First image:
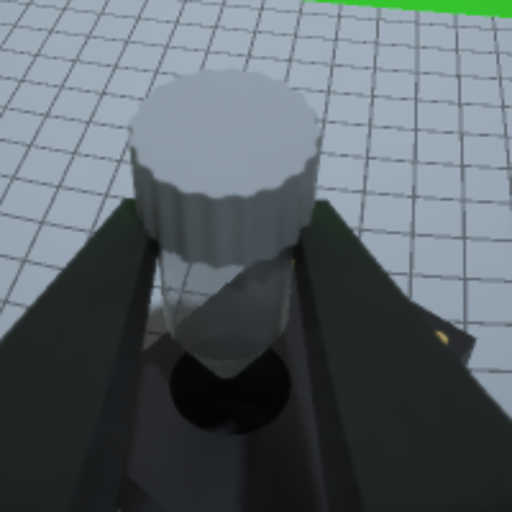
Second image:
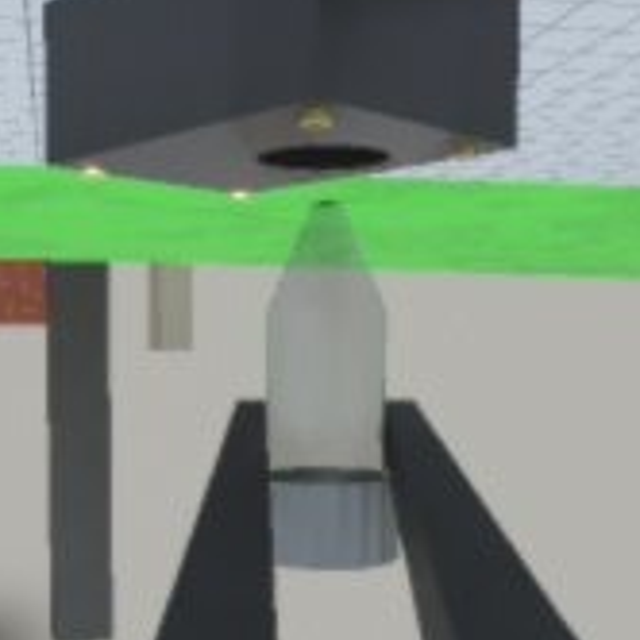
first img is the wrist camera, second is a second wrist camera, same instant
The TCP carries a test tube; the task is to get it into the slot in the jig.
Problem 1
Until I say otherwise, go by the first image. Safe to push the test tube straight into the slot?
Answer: Yes. It's lined up and straight, so push it straight in.
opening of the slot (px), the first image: (230, 383)
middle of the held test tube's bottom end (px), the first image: (226, 366)
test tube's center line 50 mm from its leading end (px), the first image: (224, 152)
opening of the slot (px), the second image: (323, 158)
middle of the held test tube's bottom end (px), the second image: (327, 203)
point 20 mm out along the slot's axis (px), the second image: (322, 291)
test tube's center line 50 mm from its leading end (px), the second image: (324, 529)
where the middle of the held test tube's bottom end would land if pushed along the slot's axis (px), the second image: (327, 157)
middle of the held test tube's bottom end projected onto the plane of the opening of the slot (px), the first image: (226, 386)
